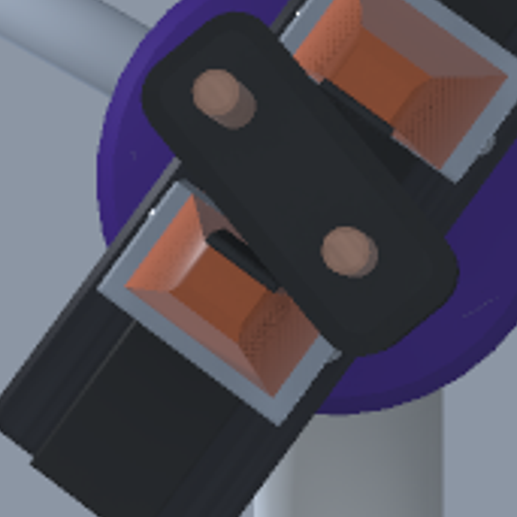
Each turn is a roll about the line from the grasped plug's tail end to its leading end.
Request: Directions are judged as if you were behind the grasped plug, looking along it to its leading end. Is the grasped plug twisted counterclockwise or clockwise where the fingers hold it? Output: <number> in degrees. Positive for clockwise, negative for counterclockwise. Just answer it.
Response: -14.1
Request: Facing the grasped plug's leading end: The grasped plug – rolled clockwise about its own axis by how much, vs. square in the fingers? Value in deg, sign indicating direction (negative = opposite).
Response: 14.1
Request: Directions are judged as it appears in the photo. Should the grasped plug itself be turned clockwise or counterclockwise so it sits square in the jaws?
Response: counterclockwise
